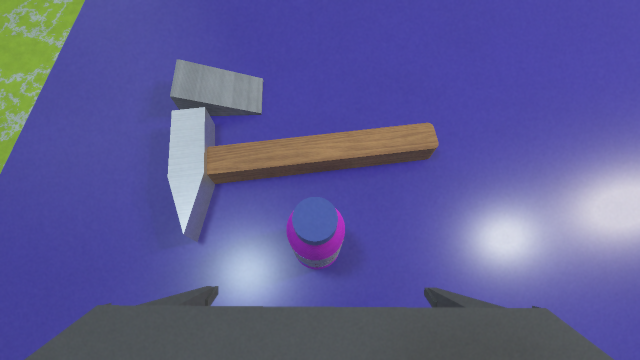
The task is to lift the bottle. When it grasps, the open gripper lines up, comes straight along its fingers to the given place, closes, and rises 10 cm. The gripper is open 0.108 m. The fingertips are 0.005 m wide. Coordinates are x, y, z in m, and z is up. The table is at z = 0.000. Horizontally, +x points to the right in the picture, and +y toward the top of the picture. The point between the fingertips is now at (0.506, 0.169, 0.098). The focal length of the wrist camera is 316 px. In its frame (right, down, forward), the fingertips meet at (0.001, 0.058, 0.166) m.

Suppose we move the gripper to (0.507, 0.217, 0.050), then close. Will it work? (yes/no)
yes
